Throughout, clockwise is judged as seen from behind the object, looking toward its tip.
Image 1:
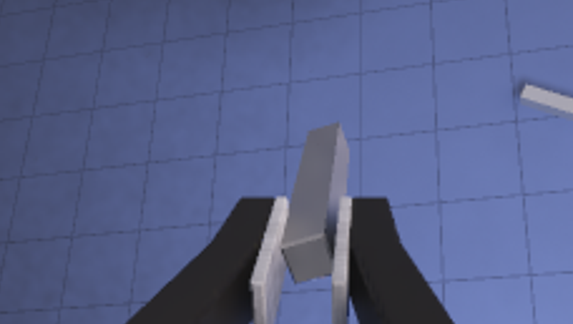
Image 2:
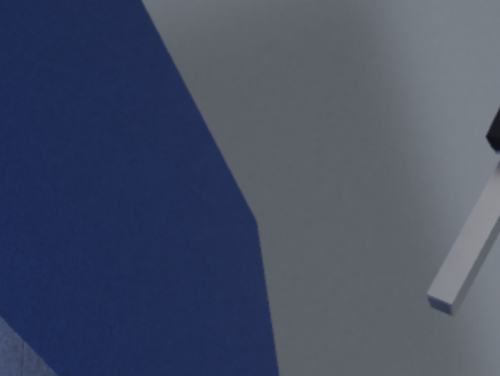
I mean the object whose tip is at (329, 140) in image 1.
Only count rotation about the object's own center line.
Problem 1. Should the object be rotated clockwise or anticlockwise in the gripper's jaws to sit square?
Clockwise
